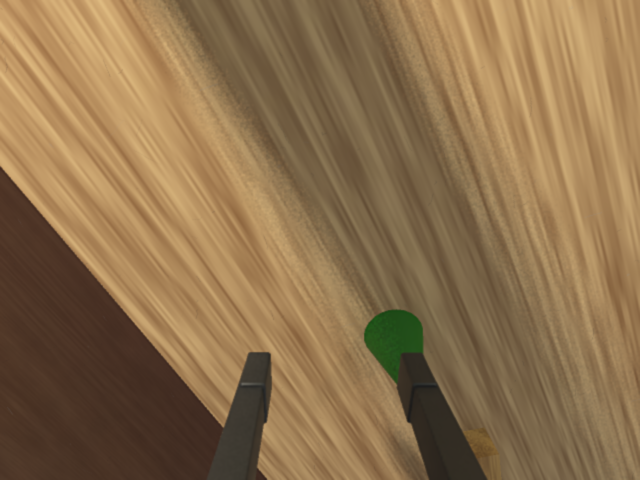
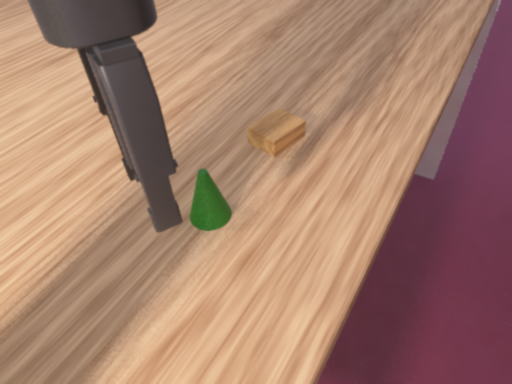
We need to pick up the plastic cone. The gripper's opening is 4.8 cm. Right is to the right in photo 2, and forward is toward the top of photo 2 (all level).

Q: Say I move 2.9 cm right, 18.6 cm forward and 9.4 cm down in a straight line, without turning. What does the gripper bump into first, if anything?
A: The plastic cone
